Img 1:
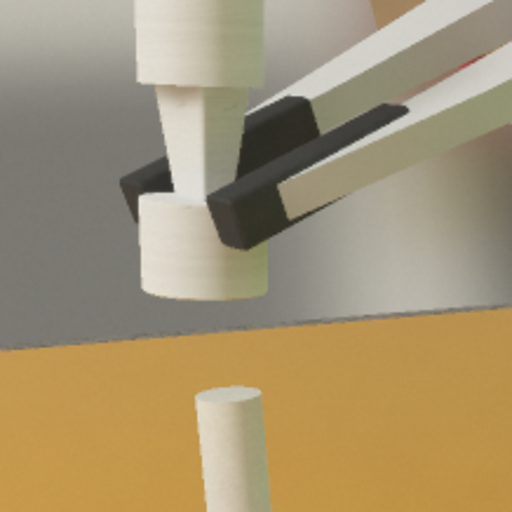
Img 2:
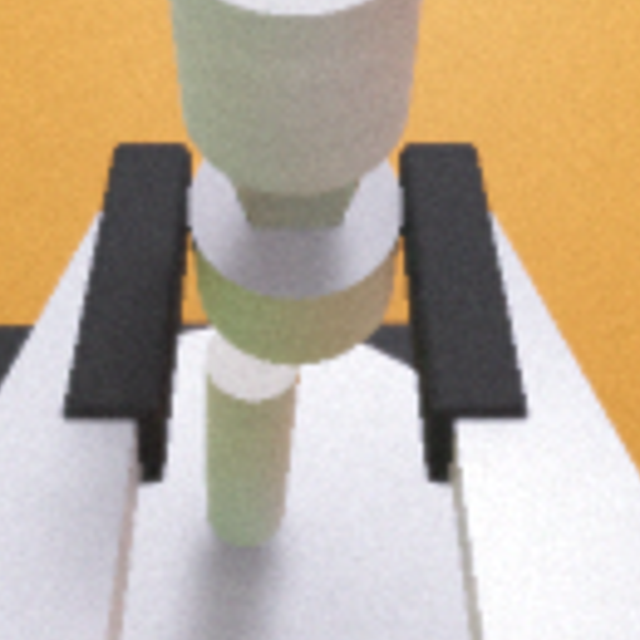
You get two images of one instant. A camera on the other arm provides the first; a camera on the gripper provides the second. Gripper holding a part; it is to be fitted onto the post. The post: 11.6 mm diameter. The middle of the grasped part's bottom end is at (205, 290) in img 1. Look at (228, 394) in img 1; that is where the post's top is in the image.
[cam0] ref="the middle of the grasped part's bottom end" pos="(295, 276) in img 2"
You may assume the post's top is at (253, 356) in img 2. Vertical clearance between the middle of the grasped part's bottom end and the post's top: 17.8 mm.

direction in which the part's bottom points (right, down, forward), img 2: [0.00, 0.56, 0.83]
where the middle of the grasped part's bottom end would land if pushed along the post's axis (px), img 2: (288, 355)
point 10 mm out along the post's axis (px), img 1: (223, 337)
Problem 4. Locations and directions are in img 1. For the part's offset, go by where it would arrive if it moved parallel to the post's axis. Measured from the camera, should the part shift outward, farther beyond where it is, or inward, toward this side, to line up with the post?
Inward
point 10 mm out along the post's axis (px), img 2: (255, 314)
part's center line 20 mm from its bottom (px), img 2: (295, 178)
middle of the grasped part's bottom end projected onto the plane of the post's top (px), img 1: (215, 390)
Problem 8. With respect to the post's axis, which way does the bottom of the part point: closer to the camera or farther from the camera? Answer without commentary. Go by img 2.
farther
